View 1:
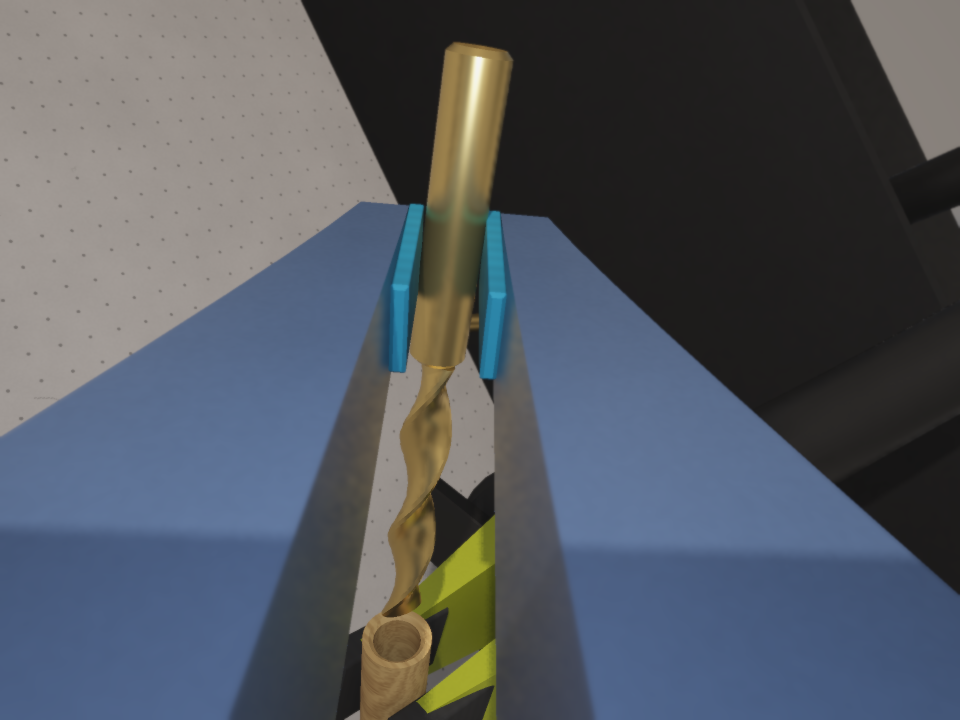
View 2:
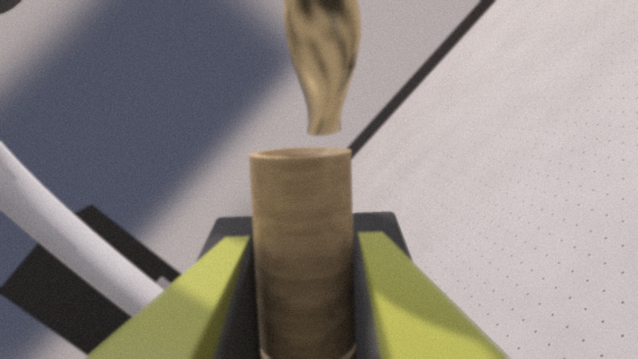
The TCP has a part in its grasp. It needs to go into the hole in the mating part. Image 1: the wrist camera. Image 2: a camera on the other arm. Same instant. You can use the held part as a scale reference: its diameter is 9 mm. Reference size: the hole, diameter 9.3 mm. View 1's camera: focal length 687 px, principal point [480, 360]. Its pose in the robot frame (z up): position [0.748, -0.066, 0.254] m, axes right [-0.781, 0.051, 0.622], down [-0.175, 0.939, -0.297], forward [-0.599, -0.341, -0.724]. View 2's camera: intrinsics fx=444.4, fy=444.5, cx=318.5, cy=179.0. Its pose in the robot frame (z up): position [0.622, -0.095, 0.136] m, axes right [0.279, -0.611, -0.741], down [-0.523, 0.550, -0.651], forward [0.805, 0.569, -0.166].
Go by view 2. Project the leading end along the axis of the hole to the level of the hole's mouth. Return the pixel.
[325, 154]

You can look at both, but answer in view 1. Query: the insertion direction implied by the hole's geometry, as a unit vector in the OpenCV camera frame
[-0.11, 0.85, 0.52]

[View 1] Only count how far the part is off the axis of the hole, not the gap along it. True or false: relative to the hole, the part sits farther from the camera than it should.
True

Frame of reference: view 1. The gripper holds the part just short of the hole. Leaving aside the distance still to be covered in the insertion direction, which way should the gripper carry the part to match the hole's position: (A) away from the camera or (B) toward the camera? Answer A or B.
B

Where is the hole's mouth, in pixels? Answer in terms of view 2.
[300, 151]

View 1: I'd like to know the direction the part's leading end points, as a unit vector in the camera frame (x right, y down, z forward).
[-0.15, 0.87, 0.46]

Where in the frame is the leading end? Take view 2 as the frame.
[324, 130]

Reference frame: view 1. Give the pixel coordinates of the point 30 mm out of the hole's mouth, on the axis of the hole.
[405, 526]

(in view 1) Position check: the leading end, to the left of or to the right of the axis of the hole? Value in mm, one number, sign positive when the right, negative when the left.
0

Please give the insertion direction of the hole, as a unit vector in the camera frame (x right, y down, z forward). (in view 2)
[0.04, 0.99, 0.16]

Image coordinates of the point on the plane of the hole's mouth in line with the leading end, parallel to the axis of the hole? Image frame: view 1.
[401, 616]

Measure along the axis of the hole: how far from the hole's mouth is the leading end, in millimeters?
3 mm

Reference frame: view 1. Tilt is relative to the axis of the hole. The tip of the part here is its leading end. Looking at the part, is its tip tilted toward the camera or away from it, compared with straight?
toward

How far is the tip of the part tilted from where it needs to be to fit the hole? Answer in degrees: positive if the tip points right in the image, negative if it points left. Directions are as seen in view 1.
-3°

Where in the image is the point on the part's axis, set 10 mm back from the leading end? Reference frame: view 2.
[322, 45]

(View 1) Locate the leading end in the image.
[401, 606]

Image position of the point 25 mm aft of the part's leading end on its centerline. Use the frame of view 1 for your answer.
[415, 509]

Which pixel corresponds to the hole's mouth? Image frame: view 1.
[397, 637]
